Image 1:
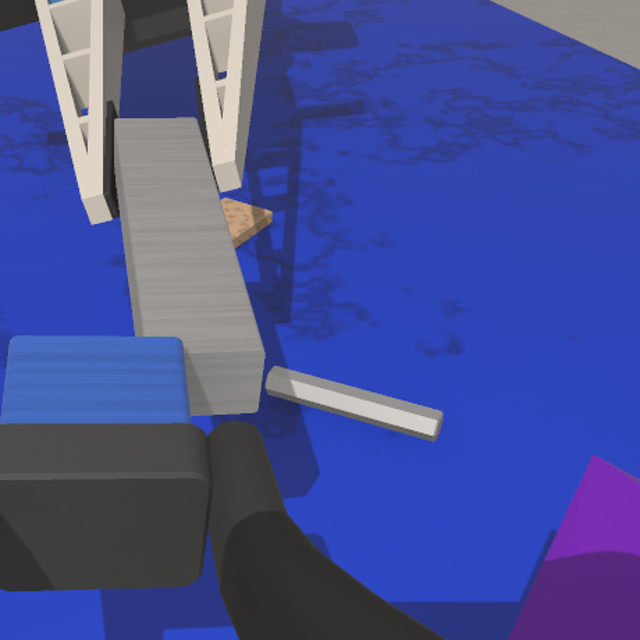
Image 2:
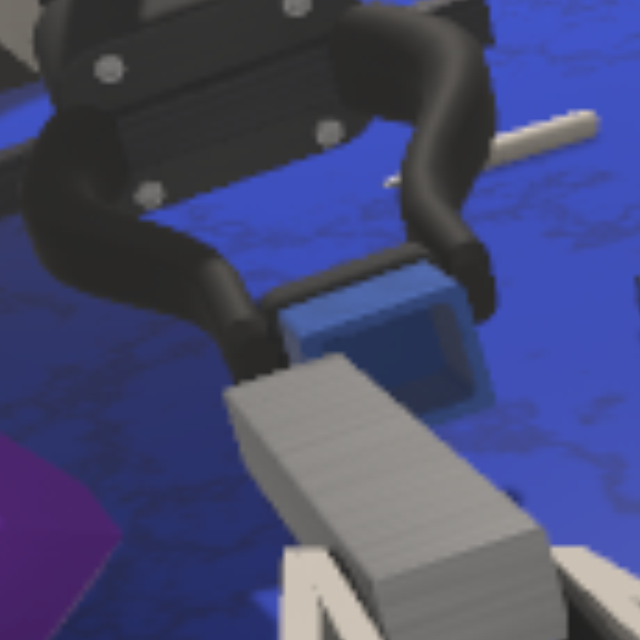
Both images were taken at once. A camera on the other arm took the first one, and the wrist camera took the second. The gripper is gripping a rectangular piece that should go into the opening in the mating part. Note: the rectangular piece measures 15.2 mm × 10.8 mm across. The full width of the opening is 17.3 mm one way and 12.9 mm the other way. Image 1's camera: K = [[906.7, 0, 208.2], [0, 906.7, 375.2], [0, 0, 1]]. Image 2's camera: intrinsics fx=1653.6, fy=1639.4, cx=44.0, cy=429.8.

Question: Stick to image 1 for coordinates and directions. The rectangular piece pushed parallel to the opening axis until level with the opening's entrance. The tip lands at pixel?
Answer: [204, 388]
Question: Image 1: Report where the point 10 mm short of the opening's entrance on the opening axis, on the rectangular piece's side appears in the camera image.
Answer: [97, 337]
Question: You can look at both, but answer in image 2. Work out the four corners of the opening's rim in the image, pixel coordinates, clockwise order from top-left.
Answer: [316, 347], [452, 300], [479, 397], [346, 442]
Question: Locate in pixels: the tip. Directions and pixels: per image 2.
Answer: [292, 410]
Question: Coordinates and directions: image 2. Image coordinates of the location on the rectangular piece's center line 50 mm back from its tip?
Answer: [413, 544]
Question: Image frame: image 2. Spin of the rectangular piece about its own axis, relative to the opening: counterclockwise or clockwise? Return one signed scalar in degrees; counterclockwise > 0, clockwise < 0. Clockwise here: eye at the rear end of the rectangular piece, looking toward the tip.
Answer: -1.3
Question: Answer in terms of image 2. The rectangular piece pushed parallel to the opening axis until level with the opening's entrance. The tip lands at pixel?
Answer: [292, 409]
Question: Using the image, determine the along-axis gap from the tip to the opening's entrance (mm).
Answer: 0.6 mm
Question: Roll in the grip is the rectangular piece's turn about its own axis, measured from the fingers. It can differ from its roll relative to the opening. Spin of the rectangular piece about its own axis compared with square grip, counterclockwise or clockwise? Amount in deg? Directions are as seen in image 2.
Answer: counterclockwise, 17.4 degrees
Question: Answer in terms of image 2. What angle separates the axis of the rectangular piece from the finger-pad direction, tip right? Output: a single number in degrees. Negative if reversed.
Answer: -4.2
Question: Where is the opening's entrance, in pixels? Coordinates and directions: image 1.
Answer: [97, 387]
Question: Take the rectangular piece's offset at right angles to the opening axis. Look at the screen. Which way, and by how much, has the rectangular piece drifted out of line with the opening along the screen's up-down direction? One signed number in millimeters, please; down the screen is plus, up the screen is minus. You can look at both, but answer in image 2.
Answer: +4.7 mm
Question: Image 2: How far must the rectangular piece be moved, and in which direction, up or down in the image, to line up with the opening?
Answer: 4.7 mm up
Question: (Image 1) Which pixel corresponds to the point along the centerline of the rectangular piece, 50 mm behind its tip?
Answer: [164, 191]
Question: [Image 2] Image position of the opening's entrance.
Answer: [398, 372]
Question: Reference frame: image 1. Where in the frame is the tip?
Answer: [204, 385]
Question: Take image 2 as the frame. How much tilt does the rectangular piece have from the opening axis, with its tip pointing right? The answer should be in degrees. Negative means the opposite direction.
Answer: -2.9
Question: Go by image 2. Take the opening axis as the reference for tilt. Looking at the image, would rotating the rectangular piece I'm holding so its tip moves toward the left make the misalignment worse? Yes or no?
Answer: Yes
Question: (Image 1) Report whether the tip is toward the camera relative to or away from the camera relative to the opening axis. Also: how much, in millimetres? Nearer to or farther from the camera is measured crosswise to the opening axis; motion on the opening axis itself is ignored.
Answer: away, 1.4 mm
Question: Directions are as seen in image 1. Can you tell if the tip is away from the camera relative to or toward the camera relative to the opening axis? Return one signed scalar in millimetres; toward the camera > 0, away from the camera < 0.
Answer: -1.4
